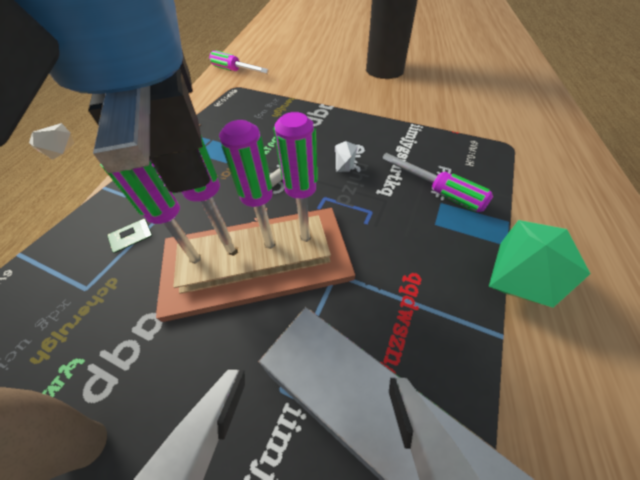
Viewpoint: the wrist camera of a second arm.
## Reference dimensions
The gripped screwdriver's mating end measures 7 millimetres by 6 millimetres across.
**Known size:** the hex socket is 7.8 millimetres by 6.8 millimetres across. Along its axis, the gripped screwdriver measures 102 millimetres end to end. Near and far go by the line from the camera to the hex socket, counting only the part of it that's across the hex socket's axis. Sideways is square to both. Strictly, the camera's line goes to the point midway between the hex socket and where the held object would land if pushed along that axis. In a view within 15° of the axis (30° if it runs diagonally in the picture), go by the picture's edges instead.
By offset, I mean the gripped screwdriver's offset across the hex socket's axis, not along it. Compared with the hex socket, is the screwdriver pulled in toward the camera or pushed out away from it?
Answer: Pulled in

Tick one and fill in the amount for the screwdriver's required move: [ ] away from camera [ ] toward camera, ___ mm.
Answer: Away from camera, 5.0 mm

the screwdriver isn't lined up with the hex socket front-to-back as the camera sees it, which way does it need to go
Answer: back, away from the camera

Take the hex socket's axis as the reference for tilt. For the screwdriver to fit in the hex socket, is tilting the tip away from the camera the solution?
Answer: No

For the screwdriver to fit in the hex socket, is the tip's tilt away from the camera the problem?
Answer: Yes

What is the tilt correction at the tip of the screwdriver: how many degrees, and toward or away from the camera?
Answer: 1.8° toward the camera
